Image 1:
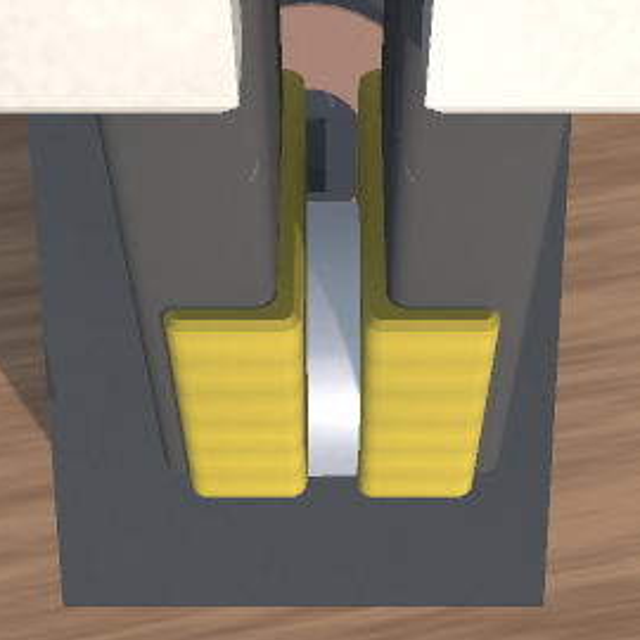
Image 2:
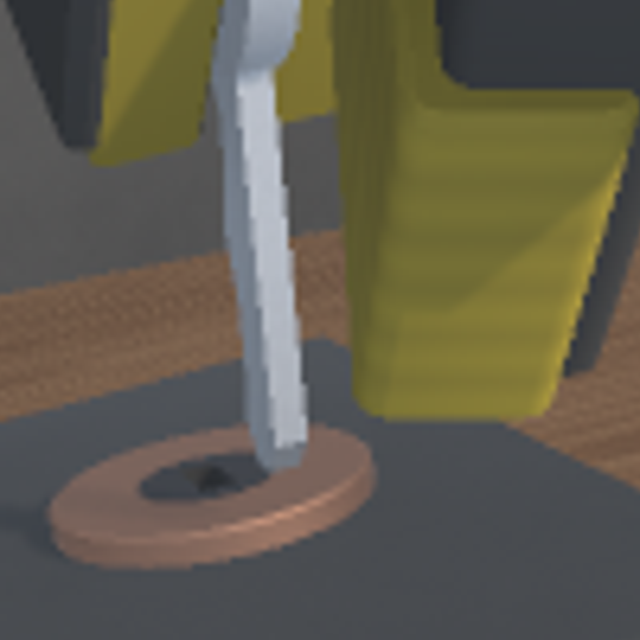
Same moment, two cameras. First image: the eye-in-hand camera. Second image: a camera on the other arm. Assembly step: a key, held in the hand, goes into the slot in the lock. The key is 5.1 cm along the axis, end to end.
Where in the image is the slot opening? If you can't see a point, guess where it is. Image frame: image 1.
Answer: [311, 154]

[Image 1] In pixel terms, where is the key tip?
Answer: [325, 313]

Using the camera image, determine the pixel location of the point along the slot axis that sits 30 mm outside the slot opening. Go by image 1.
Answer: [304, 89]

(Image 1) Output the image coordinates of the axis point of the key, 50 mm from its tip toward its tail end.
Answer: [334, 354]

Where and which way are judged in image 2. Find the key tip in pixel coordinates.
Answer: [279, 464]

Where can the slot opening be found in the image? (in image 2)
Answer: [207, 477]

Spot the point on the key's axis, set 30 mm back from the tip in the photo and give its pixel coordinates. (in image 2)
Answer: [239, 84]

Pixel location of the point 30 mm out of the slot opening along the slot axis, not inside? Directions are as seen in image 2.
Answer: [147, 133]

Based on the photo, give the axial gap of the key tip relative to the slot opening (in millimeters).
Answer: 4.8 mm

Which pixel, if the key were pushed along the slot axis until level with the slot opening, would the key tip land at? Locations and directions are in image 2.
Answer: [288, 520]

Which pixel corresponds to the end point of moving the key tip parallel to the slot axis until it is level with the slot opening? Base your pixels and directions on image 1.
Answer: [325, 316]

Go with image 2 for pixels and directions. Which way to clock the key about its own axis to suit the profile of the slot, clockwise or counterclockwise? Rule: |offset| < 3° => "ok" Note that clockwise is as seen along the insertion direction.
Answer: ok

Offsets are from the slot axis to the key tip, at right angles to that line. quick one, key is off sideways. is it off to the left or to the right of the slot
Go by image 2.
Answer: to the right

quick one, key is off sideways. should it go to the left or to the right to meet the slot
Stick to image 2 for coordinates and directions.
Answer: to the left

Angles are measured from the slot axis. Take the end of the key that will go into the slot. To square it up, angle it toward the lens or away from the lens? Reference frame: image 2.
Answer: Toward the lens

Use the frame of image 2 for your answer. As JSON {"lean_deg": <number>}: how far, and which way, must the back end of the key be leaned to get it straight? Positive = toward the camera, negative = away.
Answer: {"lean_deg": -5}

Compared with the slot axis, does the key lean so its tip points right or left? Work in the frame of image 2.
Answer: left

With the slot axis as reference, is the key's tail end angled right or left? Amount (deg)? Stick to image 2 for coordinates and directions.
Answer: right, 3°

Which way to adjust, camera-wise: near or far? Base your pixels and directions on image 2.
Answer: Far.

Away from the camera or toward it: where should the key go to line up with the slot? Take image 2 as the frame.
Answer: Away from it

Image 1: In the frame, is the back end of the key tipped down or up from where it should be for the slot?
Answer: down

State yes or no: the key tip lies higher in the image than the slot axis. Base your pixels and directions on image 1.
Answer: no

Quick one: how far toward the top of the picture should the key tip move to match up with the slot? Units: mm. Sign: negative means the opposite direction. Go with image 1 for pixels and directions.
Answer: 16.7

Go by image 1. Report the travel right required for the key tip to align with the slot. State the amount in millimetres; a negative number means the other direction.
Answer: -1.6

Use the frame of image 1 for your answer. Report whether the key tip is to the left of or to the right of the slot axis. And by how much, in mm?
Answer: right, 1.6 mm
